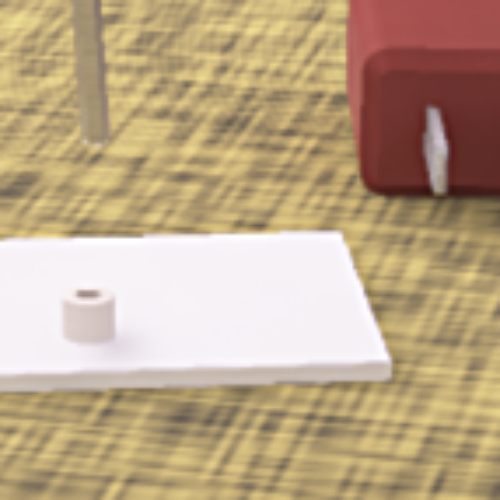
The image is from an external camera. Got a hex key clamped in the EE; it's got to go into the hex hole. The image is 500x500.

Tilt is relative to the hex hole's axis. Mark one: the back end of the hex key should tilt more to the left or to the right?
right

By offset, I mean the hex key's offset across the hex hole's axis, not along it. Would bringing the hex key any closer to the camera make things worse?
Yes

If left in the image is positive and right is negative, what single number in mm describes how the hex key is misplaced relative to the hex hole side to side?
-1 mm

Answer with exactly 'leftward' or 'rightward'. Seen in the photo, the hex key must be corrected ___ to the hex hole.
leftward
